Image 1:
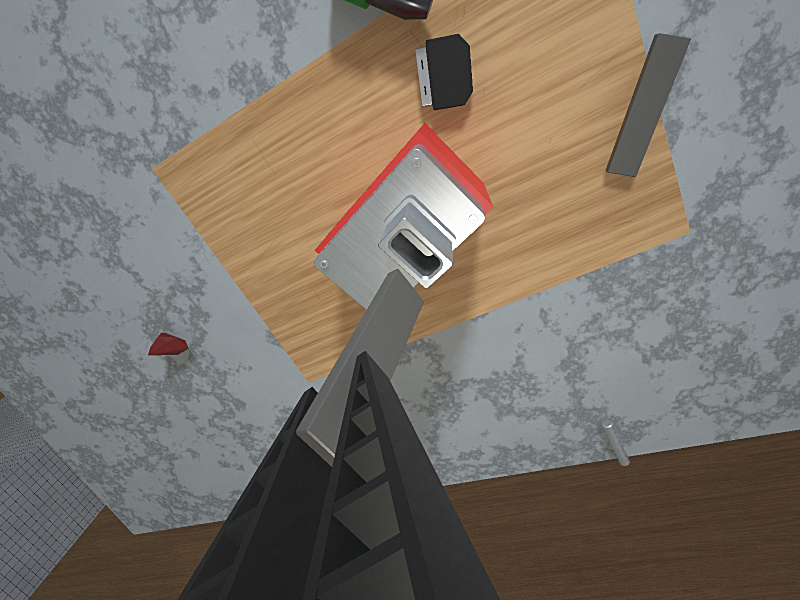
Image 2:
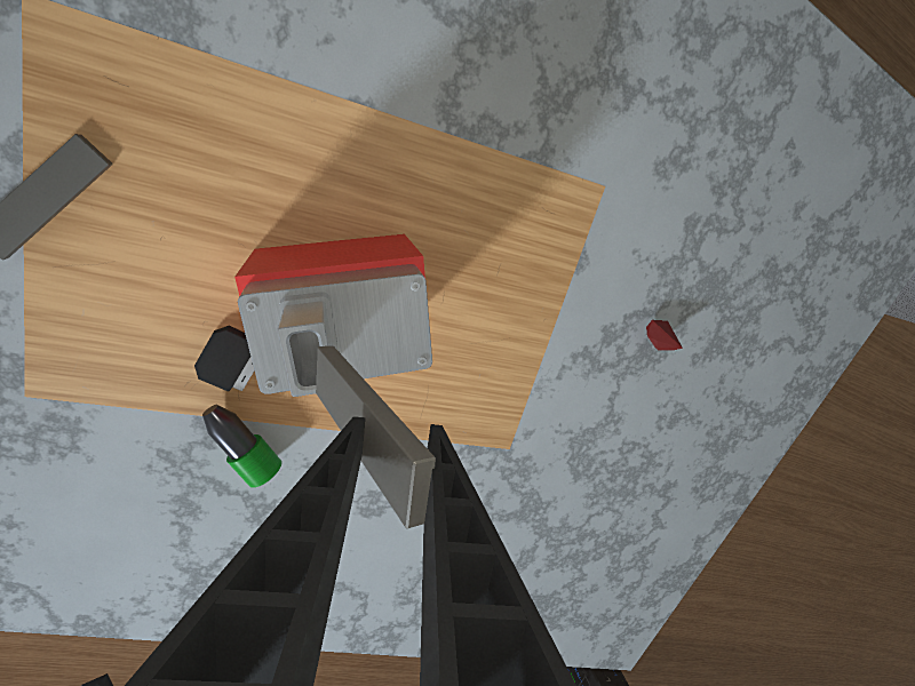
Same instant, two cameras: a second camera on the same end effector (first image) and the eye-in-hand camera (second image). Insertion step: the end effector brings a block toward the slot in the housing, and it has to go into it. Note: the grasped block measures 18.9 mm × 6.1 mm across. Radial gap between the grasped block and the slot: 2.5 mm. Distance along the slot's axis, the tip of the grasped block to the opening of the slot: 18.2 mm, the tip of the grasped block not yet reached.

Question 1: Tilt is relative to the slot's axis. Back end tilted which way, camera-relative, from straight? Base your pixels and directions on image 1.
Away from the camera.
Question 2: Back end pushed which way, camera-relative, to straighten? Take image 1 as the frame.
Toward the camera.
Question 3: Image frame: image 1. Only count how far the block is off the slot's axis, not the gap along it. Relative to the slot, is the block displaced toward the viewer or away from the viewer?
Away from the viewer
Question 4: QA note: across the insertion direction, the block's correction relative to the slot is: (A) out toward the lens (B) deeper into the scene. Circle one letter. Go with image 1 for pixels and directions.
A
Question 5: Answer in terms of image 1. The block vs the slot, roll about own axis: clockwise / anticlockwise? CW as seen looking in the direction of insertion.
Clockwise
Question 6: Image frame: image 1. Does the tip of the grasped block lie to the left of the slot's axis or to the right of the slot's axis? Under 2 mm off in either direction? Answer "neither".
neither
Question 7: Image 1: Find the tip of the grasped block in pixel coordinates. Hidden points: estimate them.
(406, 287)
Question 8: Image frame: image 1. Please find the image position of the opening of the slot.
(415, 254)
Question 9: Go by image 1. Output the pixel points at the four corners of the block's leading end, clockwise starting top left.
(389, 273), (398, 268), (423, 301), (414, 304)
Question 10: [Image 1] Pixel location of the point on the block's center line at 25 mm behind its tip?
(386, 326)
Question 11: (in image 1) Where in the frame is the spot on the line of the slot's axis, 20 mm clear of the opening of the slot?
(412, 272)
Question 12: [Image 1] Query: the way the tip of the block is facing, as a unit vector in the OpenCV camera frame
[0.30, -0.60, 0.74]
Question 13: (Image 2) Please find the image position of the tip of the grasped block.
(324, 369)
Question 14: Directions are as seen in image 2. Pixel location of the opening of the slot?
(307, 360)
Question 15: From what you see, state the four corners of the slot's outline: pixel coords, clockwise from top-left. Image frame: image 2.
(287, 335), (316, 331), (326, 384), (299, 389)
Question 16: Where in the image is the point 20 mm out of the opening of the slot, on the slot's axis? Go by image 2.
(305, 383)
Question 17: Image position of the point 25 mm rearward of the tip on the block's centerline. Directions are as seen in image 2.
(346, 398)
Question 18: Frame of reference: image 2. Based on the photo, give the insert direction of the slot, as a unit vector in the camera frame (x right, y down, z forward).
[-0.24, -0.37, 0.90]
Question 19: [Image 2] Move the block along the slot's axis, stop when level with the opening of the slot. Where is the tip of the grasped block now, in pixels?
(324, 350)
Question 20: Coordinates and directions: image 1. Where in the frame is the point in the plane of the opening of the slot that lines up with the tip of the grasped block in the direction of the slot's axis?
(409, 270)
